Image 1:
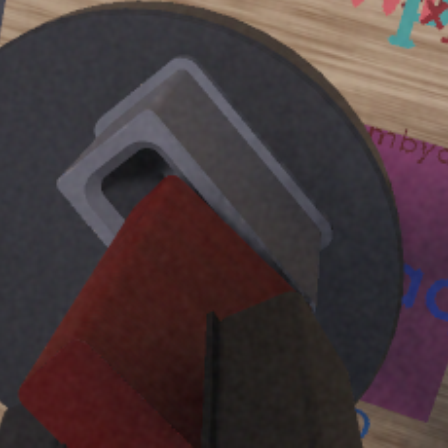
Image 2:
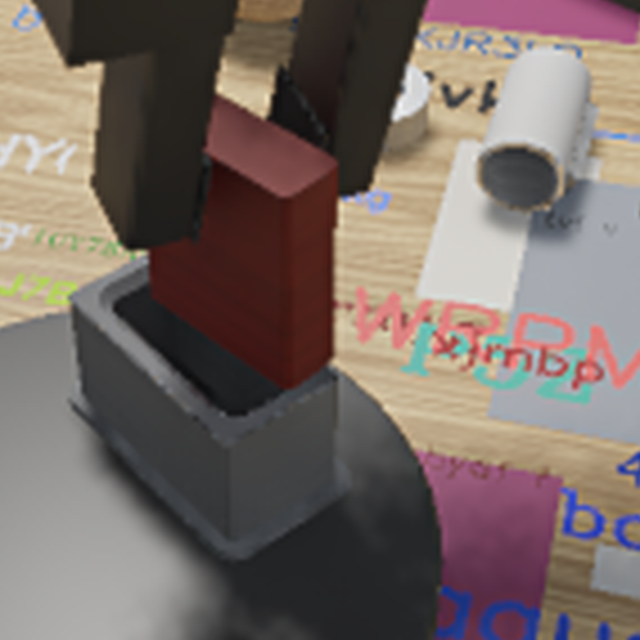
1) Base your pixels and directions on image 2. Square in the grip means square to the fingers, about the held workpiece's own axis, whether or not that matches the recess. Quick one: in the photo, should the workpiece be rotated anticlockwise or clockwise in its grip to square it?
It should be rotated clockwise in its grip.
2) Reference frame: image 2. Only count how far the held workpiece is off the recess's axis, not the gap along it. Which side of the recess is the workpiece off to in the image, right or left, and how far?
Right, 6.3 mm
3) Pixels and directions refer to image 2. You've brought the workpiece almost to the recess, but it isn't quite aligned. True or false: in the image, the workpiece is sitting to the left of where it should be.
False
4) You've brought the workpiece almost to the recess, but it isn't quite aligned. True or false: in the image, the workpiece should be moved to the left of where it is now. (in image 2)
True
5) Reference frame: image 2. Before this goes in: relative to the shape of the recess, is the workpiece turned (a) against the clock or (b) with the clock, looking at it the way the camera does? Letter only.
a
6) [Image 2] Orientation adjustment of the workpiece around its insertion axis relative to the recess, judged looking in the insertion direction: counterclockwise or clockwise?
clockwise
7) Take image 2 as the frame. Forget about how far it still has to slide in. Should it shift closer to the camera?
No
